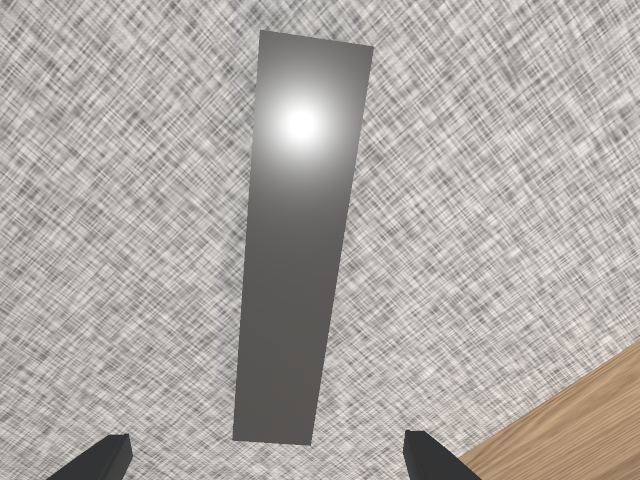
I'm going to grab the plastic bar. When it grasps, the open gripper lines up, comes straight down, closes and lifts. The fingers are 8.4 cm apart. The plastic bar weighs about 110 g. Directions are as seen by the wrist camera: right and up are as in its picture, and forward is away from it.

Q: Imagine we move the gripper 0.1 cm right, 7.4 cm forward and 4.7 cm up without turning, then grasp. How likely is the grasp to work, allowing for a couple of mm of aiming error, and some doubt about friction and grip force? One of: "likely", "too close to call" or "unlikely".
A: likely

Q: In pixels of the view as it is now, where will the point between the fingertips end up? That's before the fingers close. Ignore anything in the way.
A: (290, 271)
